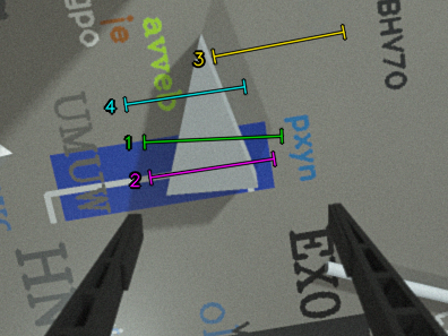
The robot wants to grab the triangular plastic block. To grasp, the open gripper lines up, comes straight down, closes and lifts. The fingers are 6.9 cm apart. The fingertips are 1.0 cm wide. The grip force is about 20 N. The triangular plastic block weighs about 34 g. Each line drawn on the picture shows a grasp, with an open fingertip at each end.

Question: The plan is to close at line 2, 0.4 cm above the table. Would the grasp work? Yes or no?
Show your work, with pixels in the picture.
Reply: Open fingertips: (150, 177) and (274, 158)
Way in: clear.
The fingers overlap it by 1.5 cm from their tips.
Width at the pads: 4.6 cm
Once gripped, the pads press on it about 5° from head-on.
Weight: about 34 g
Center of mass: (208, 135), 2.2 cm horizontally from the middle of where it's gripped
The pads can hold that.
Answer: Yes
